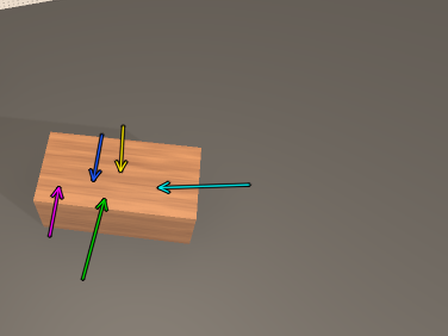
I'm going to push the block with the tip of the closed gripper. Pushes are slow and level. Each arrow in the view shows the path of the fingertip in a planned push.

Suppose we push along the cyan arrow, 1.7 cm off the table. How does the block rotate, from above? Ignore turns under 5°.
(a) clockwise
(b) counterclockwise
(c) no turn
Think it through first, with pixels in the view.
The push goes from (249, 184) to (159, 187).
In the view, it goes mostly left.
The center of mass is at (120, 188).
The push's line passes through the center of mass.
Pushing left, through the center of mass, slides it with almost no turn.
Answer: c
